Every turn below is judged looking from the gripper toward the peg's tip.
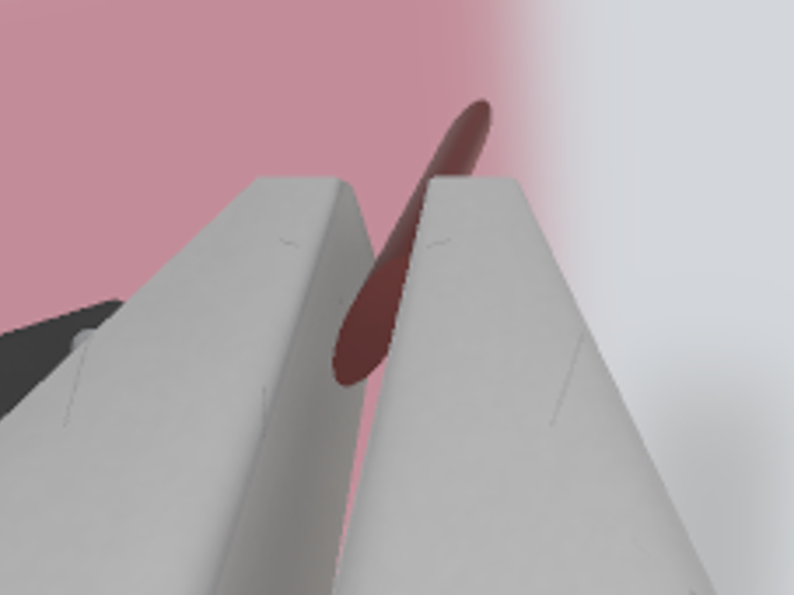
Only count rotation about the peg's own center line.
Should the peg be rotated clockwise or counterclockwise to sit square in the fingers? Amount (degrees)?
Counterclockwise, 28.1°
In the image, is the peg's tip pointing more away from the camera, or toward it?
Away
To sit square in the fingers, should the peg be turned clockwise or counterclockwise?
Counterclockwise
